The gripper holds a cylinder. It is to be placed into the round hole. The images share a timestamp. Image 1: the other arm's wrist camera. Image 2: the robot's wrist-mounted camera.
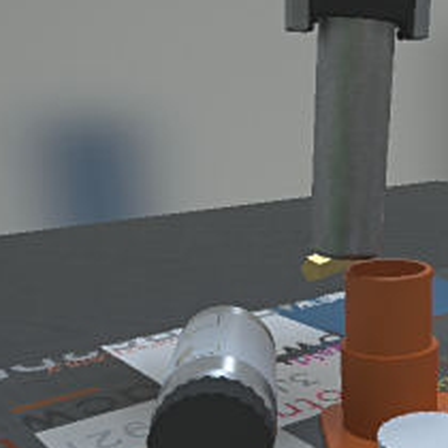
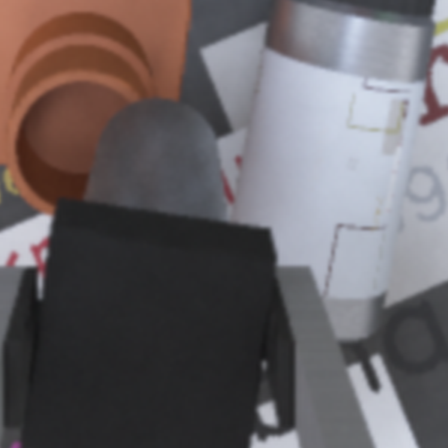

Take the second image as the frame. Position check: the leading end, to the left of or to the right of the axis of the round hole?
Right

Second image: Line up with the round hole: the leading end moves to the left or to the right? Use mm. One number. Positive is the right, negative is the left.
-13

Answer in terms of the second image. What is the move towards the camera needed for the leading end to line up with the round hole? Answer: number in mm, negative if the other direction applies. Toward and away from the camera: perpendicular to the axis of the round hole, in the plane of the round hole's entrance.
2

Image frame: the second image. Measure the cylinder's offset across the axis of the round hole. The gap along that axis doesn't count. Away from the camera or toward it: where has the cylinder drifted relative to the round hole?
Away from it

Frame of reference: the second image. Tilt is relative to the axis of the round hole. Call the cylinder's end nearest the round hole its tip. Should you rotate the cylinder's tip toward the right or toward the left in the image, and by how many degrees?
Toward the left, 5°

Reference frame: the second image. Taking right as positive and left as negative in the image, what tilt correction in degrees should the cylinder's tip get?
-5°
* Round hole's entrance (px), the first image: (388, 268)
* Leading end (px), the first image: (345, 254)
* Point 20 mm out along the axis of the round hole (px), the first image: (387, 203)
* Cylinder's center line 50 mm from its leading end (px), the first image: (354, 82)
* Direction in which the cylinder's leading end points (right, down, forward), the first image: [-0.06, 0.95, 0.29]
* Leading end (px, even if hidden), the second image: (157, 156)
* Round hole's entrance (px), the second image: (81, 146)
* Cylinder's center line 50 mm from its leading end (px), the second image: (152, 265)
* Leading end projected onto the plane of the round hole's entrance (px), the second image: (155, 148)
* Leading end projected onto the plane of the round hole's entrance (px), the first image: (345, 271)
